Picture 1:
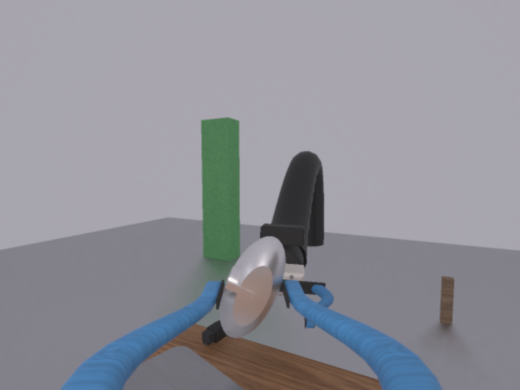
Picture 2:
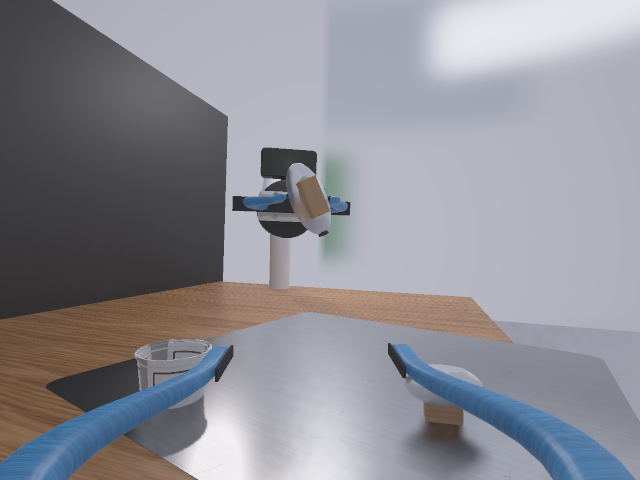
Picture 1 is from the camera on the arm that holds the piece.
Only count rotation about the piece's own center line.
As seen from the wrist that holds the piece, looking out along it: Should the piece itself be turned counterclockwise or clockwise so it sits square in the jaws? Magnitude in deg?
25.2° counterclockwise
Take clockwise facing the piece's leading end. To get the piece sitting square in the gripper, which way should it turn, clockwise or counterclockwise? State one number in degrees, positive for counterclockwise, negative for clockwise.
-25.2
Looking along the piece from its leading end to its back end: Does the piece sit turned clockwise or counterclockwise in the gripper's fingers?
counterclockwise
